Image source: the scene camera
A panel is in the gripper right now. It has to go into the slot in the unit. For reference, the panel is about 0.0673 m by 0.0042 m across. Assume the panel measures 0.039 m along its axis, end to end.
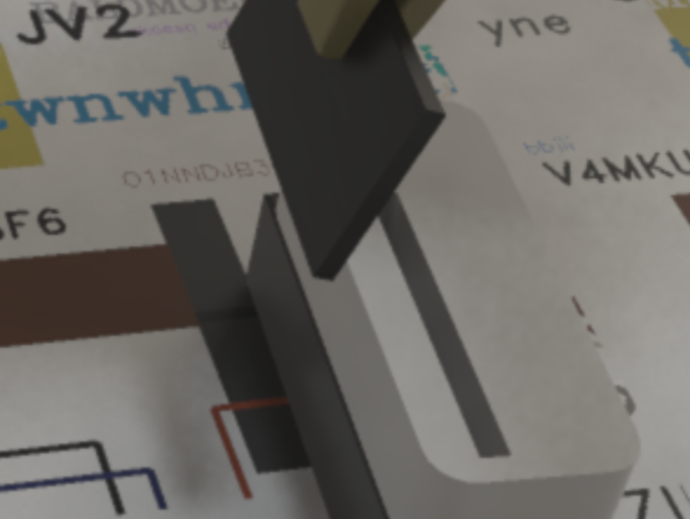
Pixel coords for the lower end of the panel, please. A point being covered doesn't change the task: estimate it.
[275, 151]
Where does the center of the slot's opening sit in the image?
[436, 317]
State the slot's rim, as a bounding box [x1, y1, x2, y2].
[368, 192, 511, 458]
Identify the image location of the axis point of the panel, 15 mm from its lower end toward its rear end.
[314, 90]
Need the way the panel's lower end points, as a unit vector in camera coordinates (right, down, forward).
[-0.40, 0.68, 0.61]
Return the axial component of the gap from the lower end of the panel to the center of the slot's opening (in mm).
21.2
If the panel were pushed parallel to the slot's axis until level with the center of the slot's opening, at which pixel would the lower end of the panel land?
[257, 236]
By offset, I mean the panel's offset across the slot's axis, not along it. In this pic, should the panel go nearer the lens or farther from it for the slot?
Nearer
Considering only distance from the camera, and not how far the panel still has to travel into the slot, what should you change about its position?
Move it closer to the camera
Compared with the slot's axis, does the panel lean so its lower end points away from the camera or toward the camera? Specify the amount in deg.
7° toward
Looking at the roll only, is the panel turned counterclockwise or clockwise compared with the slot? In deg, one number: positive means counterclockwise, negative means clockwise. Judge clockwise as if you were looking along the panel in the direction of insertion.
-1
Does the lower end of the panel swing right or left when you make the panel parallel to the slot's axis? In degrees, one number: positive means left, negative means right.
-17
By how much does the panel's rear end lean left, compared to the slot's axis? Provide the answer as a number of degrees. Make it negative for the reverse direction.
-17
